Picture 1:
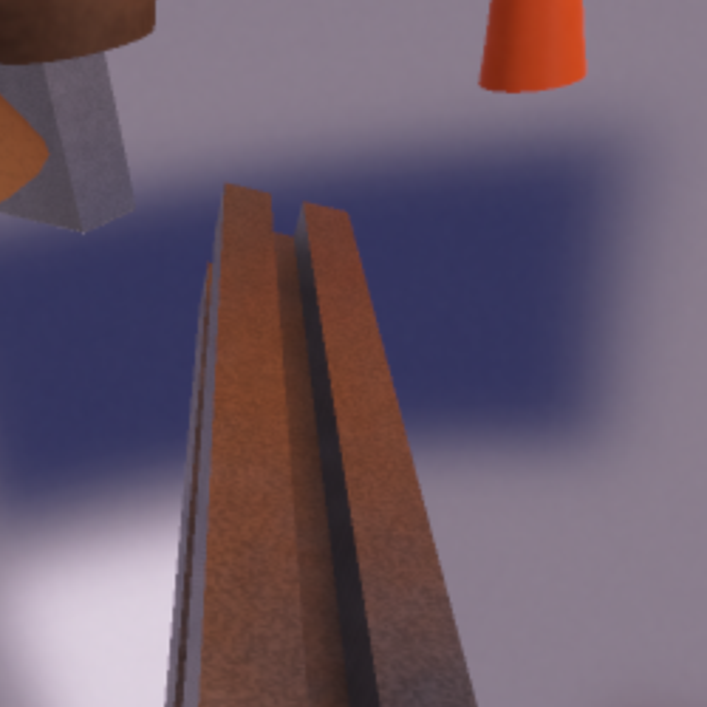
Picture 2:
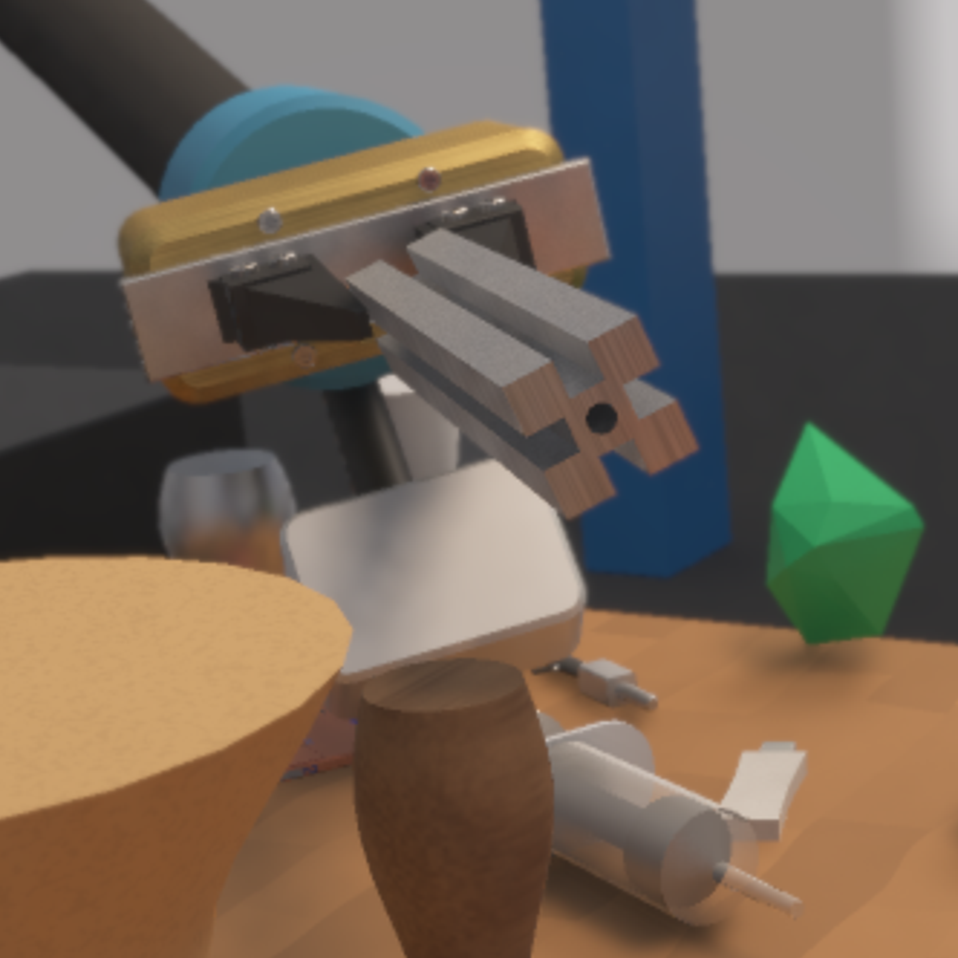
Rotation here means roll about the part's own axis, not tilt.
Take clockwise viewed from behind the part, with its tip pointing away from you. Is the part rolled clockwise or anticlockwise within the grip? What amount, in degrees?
clockwise, 13 degrees
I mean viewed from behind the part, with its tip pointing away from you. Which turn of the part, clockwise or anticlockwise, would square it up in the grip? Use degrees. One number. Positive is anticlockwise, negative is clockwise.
+13
